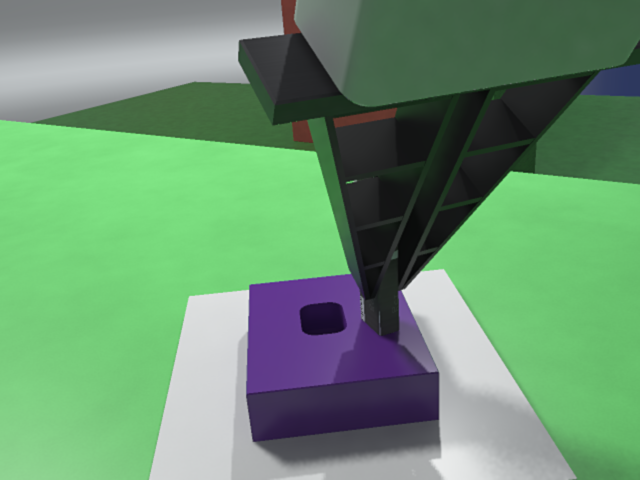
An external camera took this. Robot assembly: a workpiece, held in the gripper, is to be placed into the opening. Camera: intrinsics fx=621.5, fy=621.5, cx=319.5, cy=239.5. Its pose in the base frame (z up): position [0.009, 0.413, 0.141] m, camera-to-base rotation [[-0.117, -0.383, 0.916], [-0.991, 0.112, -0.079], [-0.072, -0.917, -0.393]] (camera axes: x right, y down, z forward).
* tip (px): x=380, y=324
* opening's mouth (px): x=322, y=318
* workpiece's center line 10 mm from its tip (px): x=378, y=299
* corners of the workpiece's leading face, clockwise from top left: x=359, y=318, x=380, y=312, x=401, y=330, x=379, y=337
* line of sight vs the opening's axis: 60 deg

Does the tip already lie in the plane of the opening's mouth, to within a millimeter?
yes
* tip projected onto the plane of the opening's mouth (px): x=380, y=324
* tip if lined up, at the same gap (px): x=322, y=317

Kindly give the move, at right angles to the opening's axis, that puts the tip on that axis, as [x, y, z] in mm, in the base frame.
[9.4, 19.1, 0.0]

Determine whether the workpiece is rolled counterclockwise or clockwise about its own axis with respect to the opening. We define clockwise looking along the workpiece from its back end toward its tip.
counterclockwise

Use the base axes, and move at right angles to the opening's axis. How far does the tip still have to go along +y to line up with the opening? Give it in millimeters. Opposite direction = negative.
+19.1

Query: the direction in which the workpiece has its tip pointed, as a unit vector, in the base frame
[0.00, 0.00, -1.00]

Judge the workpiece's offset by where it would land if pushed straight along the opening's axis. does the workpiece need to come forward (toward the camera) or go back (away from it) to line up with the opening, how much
back, 6.8 mm

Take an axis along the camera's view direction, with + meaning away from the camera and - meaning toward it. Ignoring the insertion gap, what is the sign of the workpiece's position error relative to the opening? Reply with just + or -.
-

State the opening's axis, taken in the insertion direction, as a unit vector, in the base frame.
[0.00, 0.00, -1.00]
